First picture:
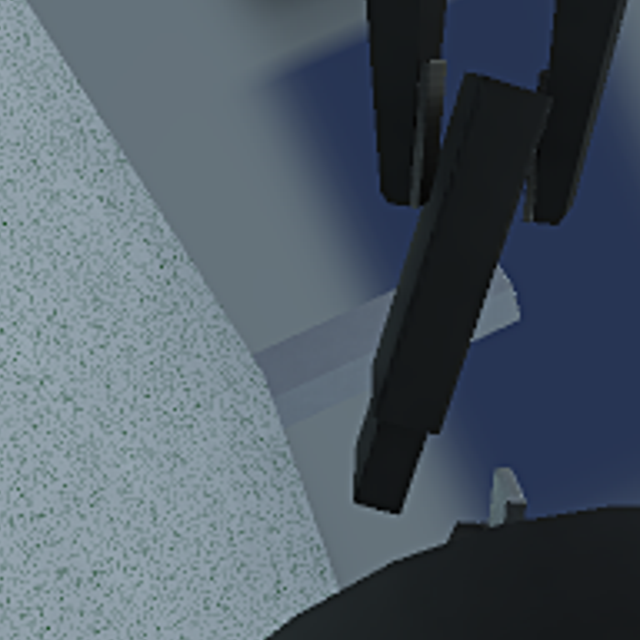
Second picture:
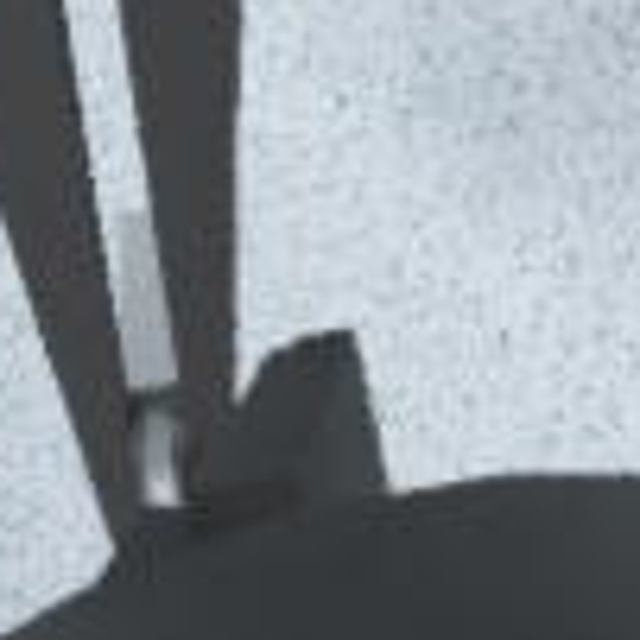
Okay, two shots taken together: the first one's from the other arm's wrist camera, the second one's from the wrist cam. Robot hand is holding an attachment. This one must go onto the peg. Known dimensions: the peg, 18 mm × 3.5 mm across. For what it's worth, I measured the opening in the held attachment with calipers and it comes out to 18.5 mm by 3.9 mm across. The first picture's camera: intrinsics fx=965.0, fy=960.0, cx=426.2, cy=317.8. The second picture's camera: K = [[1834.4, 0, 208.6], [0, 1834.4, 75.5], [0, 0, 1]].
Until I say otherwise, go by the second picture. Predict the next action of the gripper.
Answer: Tilt the attachment's back end 11° right and 7° to the far side, pivoting on its leading end. Roll it 2° clockwise, as seen from its back end. Shift the attachment 24.0 mm left and 13.1 mm to the far side. Then guide it straight on.
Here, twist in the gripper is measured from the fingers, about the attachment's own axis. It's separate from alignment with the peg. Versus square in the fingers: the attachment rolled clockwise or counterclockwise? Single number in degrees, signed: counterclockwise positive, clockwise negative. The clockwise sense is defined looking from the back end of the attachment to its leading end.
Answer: 18
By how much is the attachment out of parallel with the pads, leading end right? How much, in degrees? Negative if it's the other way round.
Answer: 12
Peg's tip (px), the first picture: (510, 481)
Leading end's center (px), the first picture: (376, 479)
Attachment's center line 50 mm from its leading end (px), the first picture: (471, 190)
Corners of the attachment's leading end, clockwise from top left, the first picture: (354, 447), (397, 458), (400, 516), (352, 504)
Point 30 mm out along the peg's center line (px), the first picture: (530, 316)
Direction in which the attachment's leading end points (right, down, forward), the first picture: [-0.30, 0.92, 0.23]
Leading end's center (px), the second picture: (343, 415)
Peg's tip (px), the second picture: (173, 541)
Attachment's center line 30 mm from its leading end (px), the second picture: (317, 493)
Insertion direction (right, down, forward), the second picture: [-0.05, -0.18, 0.98]
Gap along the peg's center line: 2.1 mm
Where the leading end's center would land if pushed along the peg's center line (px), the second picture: (341, 409)
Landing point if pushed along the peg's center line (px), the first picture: (375, 492)
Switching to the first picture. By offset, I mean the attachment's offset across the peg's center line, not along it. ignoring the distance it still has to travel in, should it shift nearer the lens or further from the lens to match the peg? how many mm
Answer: further from the lens, 15.0 mm
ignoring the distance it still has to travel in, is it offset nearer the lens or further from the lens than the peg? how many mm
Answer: nearer the lens, 15.0 mm
